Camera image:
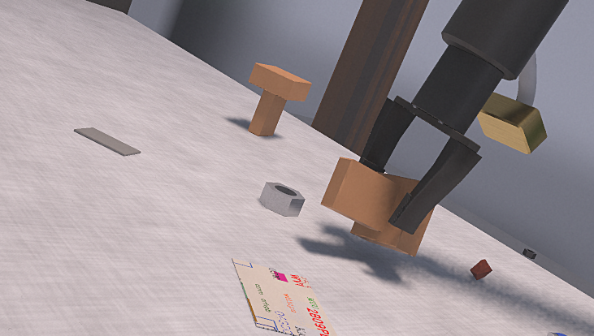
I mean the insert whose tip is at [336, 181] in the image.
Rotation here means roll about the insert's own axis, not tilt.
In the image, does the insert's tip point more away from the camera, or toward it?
toward
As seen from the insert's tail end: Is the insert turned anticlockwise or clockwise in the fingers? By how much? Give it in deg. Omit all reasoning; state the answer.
clockwise, 17.8°
